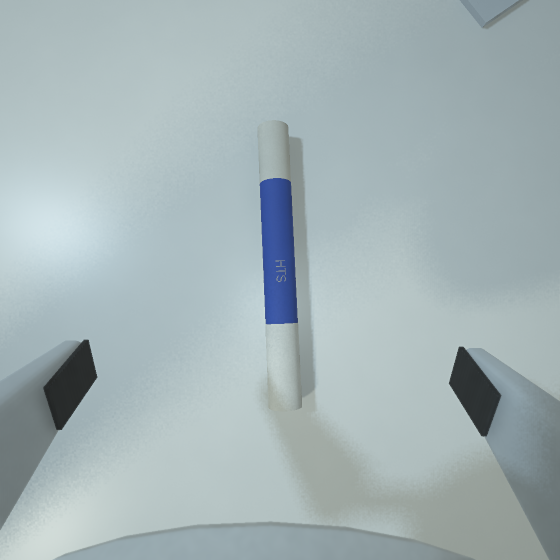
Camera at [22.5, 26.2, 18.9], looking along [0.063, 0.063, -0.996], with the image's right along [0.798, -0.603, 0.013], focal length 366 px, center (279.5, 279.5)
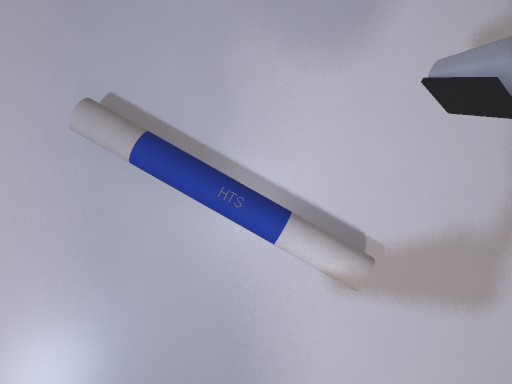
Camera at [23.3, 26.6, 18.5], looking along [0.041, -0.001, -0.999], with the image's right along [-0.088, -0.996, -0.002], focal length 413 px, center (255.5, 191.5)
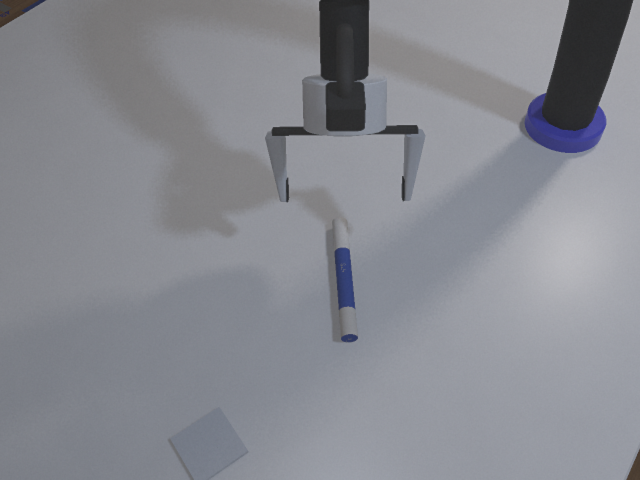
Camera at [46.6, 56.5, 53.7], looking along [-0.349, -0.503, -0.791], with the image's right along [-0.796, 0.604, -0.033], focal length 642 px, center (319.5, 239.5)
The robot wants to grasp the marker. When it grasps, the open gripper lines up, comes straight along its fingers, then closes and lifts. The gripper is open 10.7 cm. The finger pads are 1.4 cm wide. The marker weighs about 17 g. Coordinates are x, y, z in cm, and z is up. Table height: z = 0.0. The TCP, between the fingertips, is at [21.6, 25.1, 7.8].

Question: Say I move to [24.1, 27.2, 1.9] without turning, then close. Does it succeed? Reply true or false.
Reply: false

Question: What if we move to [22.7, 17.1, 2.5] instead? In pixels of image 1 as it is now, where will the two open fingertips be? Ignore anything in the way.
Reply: [282, 477] and [530, 480]

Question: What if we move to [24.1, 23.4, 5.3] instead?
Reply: [211, 343] and [500, 349]

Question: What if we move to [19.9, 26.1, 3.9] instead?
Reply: [91, 351] and [357, 356]

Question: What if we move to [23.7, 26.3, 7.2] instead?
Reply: [136, 283] and [469, 289]
